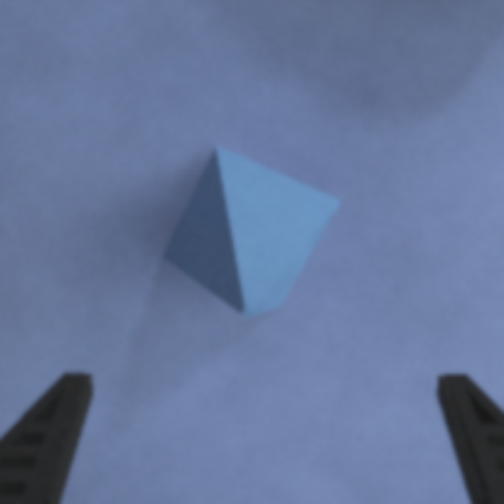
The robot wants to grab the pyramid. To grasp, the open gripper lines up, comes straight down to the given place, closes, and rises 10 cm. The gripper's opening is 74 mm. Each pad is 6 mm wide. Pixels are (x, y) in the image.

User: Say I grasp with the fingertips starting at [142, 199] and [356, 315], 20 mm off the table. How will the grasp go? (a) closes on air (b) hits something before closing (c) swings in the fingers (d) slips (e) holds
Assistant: e
